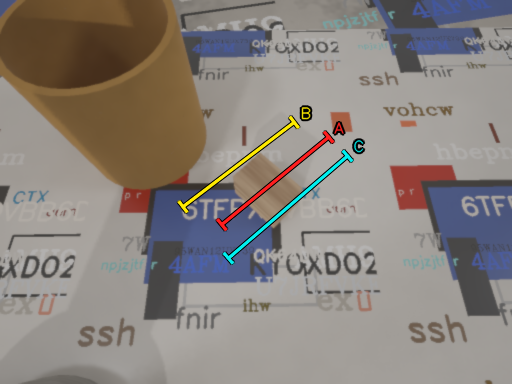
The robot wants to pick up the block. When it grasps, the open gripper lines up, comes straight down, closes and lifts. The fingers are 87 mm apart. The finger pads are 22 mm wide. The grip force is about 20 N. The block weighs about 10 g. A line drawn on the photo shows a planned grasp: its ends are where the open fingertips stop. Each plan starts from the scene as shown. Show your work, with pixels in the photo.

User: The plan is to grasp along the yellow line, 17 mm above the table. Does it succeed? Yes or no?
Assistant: Open fingertips: [182, 206] and [294, 122]
Way in: clear.
The fingers overlap it by 6 mm from their tips.
Width at the pads: 21 mm
Once gripped, the pads press on it head-on.
Weight: about 10 g
Center of mass: [266, 190], 15 mm horizontally from the middle of where it's gripped
The pads can hold that.
Answer: Yes

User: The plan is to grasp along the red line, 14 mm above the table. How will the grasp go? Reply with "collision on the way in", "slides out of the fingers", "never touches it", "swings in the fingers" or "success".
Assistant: Open fingertips: [221, 224] and [328, 137]
Way in: clear.
The fingers overlap it by 9 mm from their tips.
Width at the pads: 21 mm
Once gripped, the pads press on it head-on.
Weight: about 10 g
Center of mass: [266, 190], 1 mm horizontally from the middle of where it's gripped
The pads can hold that.
Answer: success
